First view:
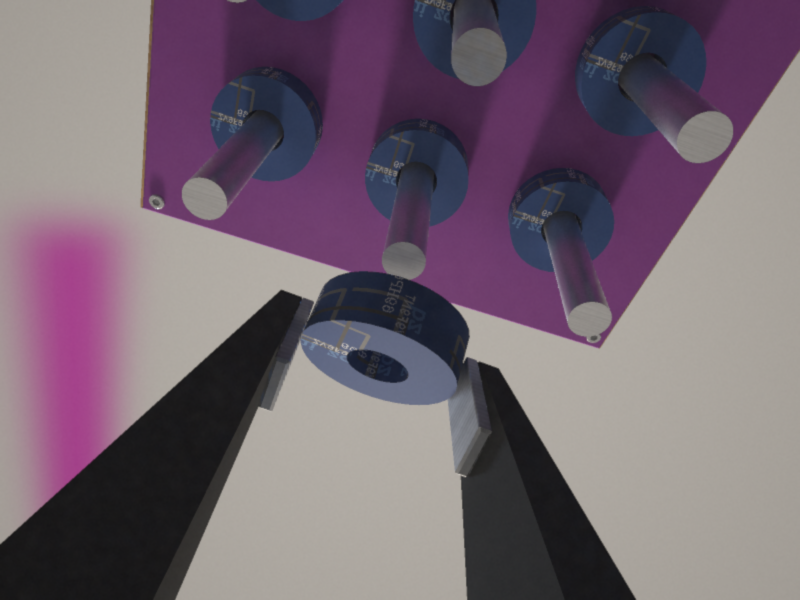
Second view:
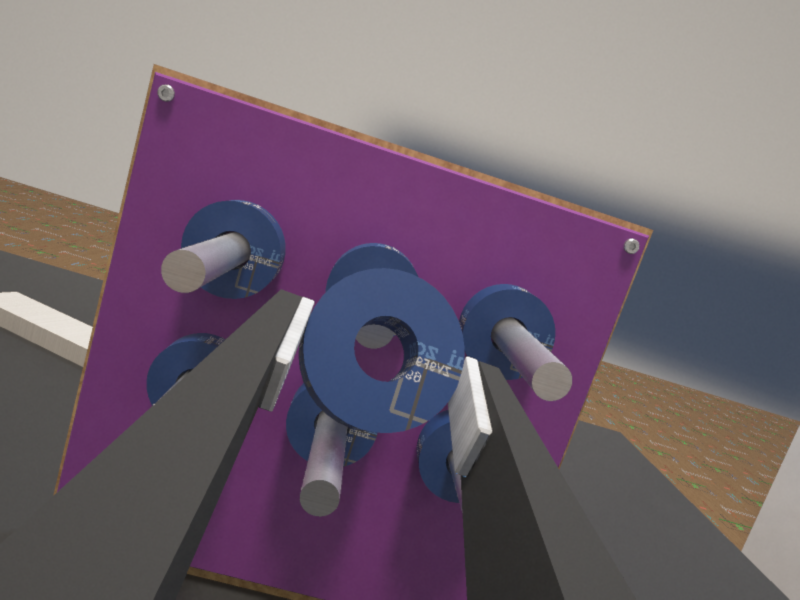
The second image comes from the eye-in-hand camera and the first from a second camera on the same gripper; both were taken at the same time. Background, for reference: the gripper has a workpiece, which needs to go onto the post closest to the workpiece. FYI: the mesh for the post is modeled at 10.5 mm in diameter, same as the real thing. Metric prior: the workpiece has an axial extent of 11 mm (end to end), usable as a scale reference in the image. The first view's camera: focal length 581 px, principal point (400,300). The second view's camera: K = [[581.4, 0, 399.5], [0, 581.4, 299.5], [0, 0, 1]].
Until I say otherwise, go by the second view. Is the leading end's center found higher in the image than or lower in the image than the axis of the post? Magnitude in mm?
0.1 mm lower
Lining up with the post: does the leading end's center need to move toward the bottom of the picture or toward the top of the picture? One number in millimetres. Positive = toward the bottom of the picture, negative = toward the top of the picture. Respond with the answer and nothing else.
-0.1
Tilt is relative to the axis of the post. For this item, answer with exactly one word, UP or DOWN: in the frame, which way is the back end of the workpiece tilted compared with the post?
UP
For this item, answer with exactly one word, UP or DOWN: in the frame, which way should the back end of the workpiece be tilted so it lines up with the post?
DOWN
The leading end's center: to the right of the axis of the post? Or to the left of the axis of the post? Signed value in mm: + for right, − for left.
+0.1
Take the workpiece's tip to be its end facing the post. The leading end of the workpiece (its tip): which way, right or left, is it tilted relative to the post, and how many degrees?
Left, 12.0°
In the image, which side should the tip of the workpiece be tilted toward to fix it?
Right
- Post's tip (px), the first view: (403,261)
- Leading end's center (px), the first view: (394,318)
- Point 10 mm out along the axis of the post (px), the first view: (400,284)
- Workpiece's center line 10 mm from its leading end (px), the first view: (379,360)
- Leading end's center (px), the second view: (374,354)
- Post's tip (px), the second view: (373,328)
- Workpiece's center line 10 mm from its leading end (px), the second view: (385,349)
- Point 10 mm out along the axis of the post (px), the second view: (373,338)
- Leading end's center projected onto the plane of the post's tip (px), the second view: (374,328)
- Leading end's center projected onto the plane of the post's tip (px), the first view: (403,261)
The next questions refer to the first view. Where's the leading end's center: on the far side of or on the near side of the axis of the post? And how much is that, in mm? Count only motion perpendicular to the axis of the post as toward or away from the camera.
0.0 mm
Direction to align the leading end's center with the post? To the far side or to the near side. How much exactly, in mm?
0.0 mm
